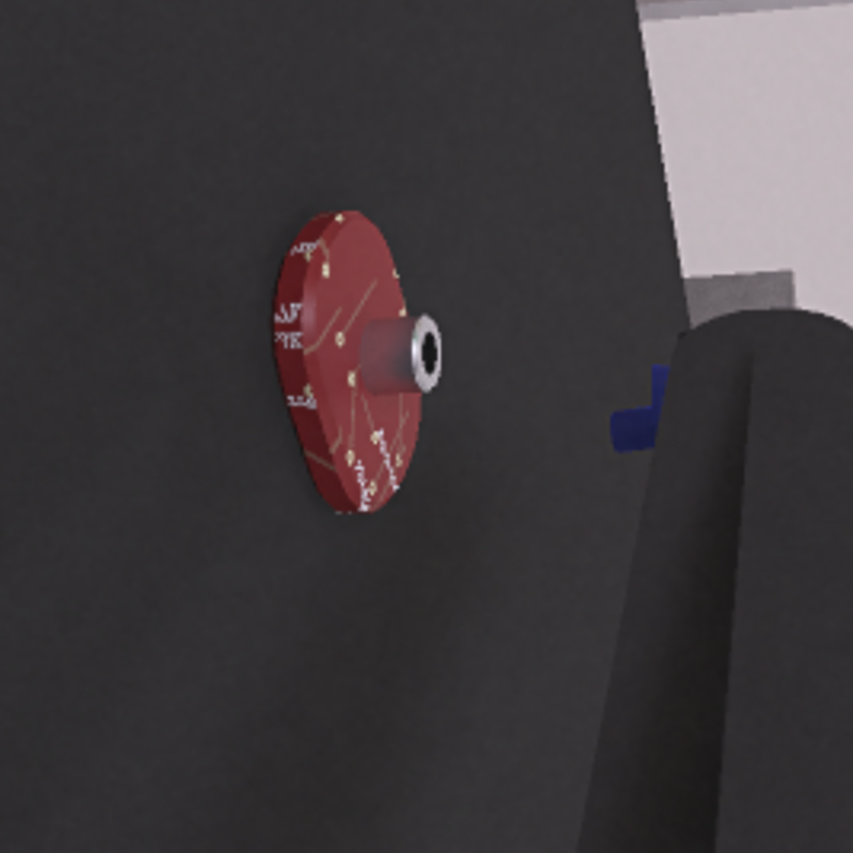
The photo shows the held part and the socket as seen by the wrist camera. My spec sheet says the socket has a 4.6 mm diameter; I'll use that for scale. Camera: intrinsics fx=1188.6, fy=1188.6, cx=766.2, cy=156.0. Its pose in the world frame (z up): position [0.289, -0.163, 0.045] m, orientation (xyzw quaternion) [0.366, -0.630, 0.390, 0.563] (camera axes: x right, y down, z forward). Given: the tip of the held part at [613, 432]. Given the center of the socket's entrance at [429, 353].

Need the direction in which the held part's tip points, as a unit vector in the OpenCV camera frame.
[-0.99, 0.15, 0.00]
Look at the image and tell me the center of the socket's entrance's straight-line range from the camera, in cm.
13.0 cm
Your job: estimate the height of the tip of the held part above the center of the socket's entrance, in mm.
19.6 mm
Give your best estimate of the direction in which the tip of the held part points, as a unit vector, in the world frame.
[-0.04, 0.09, -1.00]
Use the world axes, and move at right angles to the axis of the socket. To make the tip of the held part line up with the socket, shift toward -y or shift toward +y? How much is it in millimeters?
-y, 7.8 mm
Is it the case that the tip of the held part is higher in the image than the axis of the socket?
no
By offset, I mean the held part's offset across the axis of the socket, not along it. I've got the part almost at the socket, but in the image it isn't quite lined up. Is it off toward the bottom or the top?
bottom
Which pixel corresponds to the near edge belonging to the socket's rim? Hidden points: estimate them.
[421, 352]
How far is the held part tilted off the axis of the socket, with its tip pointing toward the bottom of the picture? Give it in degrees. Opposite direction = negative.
5
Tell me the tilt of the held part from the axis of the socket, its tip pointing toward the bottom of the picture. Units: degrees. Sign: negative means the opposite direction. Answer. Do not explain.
5
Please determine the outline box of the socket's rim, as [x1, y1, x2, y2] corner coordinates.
[421, 331, 437, 375]
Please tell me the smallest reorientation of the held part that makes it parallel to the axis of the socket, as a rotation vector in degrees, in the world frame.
[-5, -2, 0]
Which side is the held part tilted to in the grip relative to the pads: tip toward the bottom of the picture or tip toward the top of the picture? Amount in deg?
Can't tell exactly from this view: probably between 8° up and 24° down. I'd look again from closer, or from another side.
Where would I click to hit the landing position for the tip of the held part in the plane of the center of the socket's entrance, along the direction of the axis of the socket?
[420, 445]
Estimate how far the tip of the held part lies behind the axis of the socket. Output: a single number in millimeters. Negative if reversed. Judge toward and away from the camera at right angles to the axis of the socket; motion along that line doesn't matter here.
-3.1
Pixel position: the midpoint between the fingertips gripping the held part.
[773, 388]
